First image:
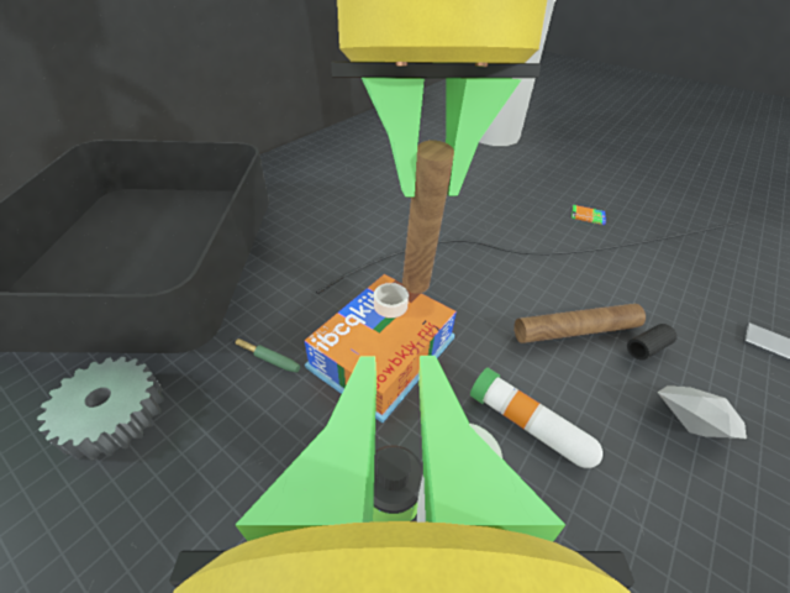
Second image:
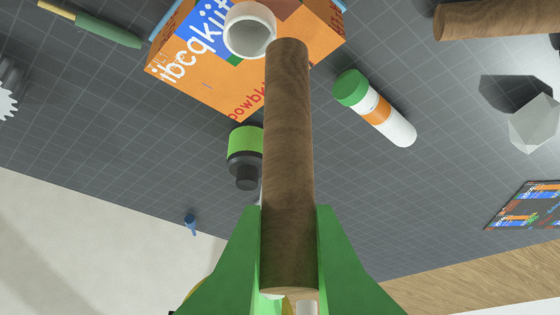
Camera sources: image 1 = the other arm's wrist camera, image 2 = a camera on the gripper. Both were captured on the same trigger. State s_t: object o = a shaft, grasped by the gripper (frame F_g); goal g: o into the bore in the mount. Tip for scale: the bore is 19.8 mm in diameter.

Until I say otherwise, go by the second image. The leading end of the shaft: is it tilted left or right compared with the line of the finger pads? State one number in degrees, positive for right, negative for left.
0

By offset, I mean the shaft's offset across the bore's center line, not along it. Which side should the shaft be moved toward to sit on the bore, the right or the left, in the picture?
left

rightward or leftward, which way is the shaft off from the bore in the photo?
rightward

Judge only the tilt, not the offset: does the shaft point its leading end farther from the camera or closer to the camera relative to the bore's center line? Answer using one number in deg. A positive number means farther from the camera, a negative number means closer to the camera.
-7

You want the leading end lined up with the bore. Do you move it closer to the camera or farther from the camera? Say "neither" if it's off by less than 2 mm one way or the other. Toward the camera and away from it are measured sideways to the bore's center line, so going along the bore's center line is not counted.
neither
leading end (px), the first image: [415, 282]
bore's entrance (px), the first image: [391, 294]
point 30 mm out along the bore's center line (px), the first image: [392, 258]
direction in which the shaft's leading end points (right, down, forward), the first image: [-0.05, 0.62, 0.78]
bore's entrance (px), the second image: [249, 39]
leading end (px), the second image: [286, 53]
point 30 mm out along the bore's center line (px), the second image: [245, 89]
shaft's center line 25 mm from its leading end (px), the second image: [287, 102]
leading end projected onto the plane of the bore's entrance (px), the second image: [286, 38]
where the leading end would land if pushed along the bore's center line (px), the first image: [414, 293]
